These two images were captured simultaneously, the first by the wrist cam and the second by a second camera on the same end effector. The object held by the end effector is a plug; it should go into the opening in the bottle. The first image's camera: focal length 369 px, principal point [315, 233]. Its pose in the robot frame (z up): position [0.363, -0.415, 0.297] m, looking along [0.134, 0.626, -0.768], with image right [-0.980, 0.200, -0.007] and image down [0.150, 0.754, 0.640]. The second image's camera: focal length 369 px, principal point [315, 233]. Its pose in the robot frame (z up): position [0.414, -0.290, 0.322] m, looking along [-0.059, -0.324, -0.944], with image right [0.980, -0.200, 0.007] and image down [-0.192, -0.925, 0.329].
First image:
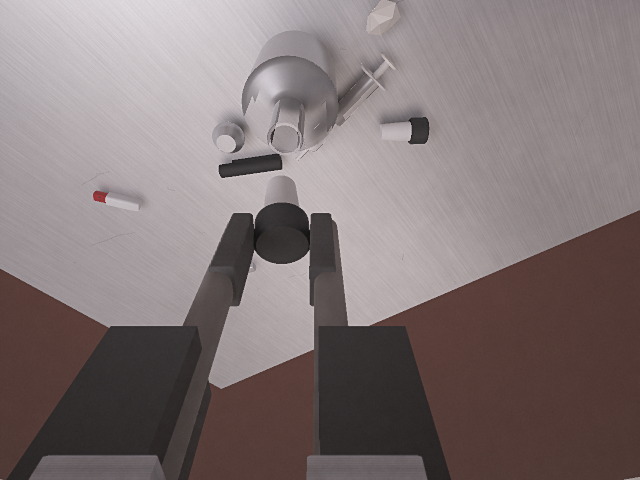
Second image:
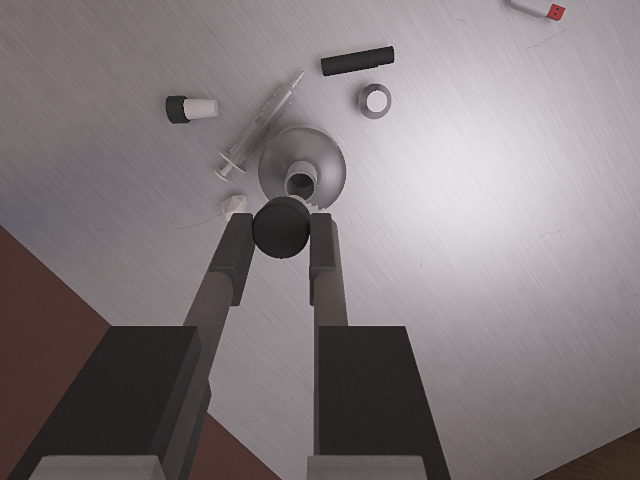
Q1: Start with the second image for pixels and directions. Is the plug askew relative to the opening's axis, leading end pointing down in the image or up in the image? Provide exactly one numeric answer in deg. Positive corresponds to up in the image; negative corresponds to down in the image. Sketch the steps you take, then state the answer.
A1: Leading end at [293, 208]
30 mm back along its center line: [282, 226]
If it were straight, that would be at [289, 230]
The difference has a component of 3.3 px up in the image
At about 2.52 px/mm, that's 3.3 / 2.52 = 1.3 mm
Its tail end leans asin(1.3 / 30) = 2° that way, so its leading end points down in the image
Answer: -2

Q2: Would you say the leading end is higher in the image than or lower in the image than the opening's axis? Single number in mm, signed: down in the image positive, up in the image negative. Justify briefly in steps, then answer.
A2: Leading end at [293, 208], opening at [300, 187]
Gap along the axis ≈ 47.2 mm
Pushed straight in, it lands at [297, 186]
Its miss has a component of 0.2 px up in the image
Scale that way ≈ 1.72 px/mm
Offset = 0.2 / 1.72 = 0.1 mm
Answer: -0.1
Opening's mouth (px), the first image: [285, 139]
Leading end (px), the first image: [281, 187]
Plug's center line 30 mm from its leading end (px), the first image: [282, 233]
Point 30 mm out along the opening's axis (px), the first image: [280, 167]
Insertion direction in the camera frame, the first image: [0.01, -0.64, 0.77]
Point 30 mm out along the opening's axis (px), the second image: [298, 199]
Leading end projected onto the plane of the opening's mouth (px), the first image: [288, 139]

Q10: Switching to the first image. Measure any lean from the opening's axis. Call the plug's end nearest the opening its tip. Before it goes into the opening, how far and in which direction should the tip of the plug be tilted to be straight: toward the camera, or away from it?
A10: 2° away from the camera

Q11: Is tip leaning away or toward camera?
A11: toward

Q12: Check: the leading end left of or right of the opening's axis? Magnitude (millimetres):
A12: Right, 1.6 mm
